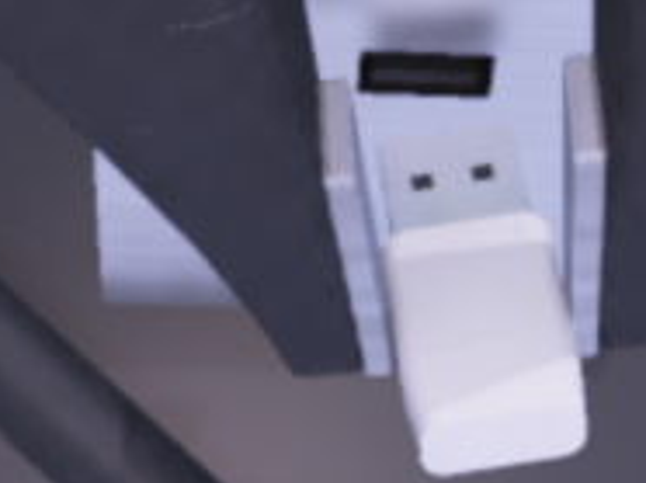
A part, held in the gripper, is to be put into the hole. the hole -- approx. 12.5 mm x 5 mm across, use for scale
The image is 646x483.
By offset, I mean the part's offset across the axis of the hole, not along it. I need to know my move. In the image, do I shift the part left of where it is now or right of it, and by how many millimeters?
Left of it, 1.1 mm
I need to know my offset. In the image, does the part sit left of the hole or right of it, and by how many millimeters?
Right of it, 1.1 mm
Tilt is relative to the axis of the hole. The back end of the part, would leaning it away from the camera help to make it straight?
No
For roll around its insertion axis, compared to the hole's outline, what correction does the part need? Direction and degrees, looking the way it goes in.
Clockwise 10°
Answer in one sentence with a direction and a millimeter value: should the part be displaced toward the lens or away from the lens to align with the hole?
It should be displaced 1.7 mm toward the lens.
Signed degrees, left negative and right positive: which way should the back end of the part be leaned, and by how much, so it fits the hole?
-5°
